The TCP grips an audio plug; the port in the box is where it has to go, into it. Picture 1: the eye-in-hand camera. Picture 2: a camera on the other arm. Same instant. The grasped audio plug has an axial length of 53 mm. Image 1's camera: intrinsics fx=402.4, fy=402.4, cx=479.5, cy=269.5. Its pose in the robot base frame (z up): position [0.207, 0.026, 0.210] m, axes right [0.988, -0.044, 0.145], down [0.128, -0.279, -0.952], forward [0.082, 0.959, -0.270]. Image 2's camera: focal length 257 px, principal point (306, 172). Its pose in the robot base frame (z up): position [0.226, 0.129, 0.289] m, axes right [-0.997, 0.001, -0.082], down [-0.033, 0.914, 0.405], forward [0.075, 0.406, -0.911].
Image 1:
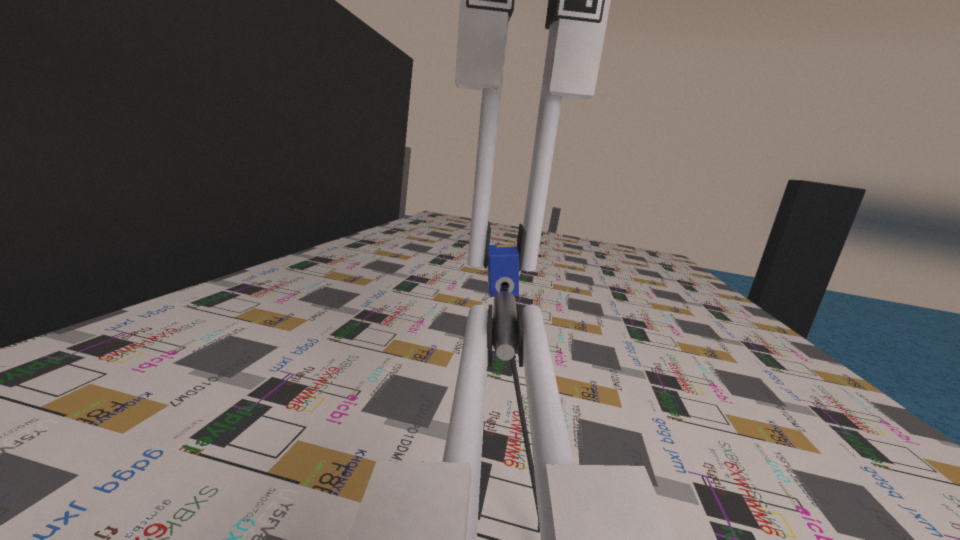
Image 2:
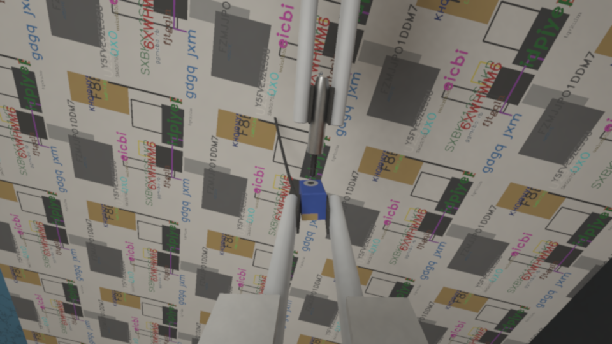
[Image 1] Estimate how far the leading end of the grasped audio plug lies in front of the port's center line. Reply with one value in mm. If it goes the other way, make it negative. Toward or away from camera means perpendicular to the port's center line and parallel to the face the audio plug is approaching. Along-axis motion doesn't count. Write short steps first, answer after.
Image 1: tip at (504, 288), port at (504, 285)
Image 2: tip at (312, 175), port at (310, 183)
Let g be the gap along the axis, d the offset away from image 1's camera, and s the offset to the right in image 1
s ≈ -0.5 mm
In image 1 it looks 0.9 mm out along the axis: 0.39 g + 0.92 d = 0.9
In image 2 it looks 4.1 mm out along the axis: 0.92 g + 0.37 d - 0.12 s = 4.1
Solving: g = 4.8 mm, d = -1.1 mm
Final answer: +1.1
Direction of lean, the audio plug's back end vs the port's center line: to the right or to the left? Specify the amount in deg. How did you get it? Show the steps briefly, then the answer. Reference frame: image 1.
Tip at (504, 288)
50 mm back along its center line: (505, 347)
If it were straight, that would be at (518, 348)
The difference has a component of 12.7 px to the left
At about 3.17 px/mm, that's 12.7 / 3.17 = 4.0 mm
Its back end leans asin(4.0 / 50) = 5° that way, so its tip points to the right
Final answer: 5° left
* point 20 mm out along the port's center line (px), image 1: (509, 304)
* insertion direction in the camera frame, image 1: [-0.03, -0.34, 0.94]
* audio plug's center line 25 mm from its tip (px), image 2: (316, 132)
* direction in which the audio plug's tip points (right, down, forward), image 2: [-0.09, 0.94, 0.34]
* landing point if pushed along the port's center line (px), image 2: (312, 183)
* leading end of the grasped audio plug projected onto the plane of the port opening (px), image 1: (503, 283)
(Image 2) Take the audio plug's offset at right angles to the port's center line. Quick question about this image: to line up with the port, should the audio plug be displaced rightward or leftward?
It should be displaced leftward.
